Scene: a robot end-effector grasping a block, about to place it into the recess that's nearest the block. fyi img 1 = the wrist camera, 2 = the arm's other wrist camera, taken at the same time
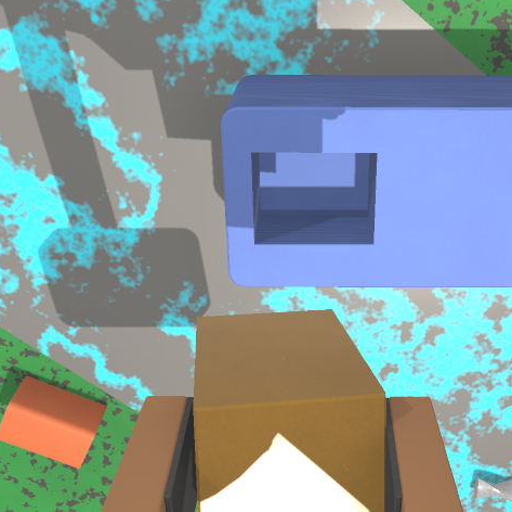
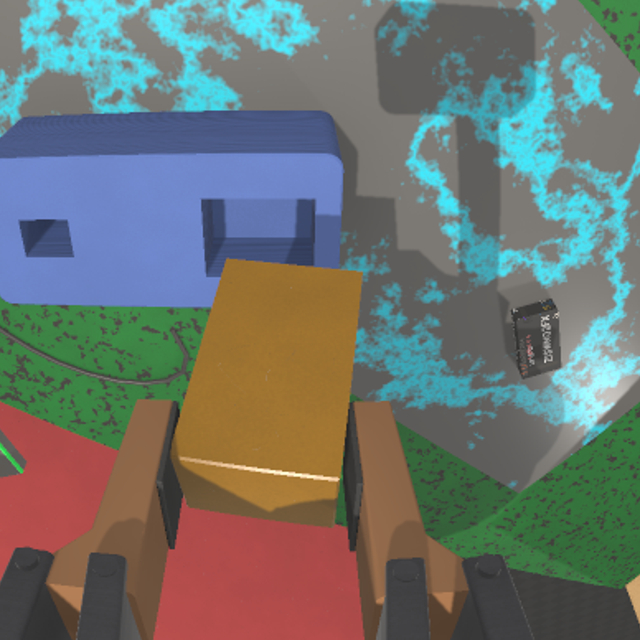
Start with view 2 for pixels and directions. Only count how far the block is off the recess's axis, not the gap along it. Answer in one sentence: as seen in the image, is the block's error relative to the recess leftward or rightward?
Its error is rightward.
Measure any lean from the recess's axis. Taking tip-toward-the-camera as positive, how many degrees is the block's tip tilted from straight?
15 degrees
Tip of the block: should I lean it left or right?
Left.
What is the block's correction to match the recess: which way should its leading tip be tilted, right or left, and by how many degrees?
Left, 8 degrees
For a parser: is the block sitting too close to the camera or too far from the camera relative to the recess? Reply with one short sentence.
It is too close to the camera.
